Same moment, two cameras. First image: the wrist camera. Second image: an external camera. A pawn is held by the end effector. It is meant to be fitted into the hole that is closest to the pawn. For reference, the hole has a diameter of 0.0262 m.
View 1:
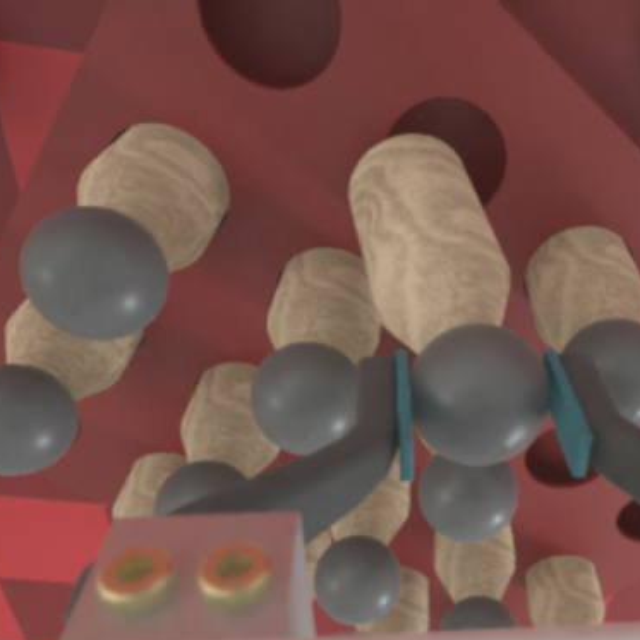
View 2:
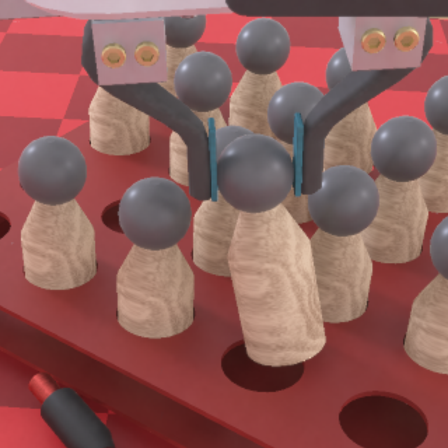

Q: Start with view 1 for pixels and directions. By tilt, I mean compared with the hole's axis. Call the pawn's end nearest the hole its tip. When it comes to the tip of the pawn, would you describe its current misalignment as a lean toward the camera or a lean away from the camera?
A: Toward

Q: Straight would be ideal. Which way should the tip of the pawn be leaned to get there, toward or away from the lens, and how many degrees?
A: Away from the lens, 10.8°

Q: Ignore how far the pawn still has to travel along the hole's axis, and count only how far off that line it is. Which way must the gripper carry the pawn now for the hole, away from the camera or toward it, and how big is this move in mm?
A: Toward the camera, 4 mm.

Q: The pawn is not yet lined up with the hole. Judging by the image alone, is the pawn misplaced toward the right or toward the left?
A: Toward the left

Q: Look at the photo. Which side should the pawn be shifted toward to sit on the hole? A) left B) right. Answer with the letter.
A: B

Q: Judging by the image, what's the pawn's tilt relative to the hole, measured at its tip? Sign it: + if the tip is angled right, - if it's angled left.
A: -12.2°

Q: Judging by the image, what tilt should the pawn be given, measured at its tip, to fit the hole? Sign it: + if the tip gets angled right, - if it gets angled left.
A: 12.2°

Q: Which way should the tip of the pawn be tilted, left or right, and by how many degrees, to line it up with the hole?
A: Right, 12.2 degrees
